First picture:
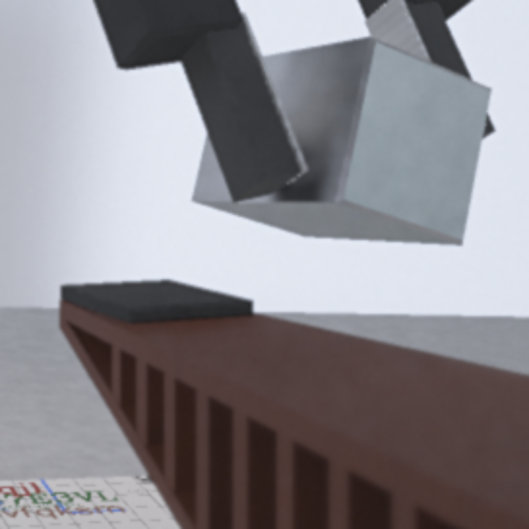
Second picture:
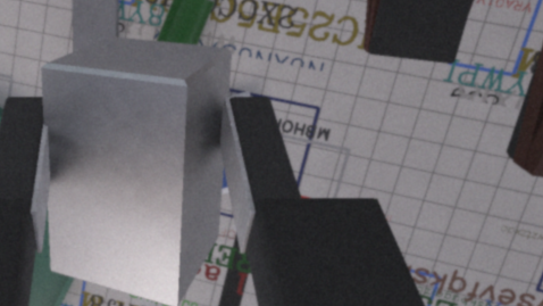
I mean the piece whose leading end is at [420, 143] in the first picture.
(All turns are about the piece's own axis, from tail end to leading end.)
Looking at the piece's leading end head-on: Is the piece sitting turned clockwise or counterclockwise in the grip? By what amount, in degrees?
clockwise, 25.5°
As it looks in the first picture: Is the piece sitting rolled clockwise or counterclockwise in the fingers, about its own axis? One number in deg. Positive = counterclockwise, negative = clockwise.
-25.5
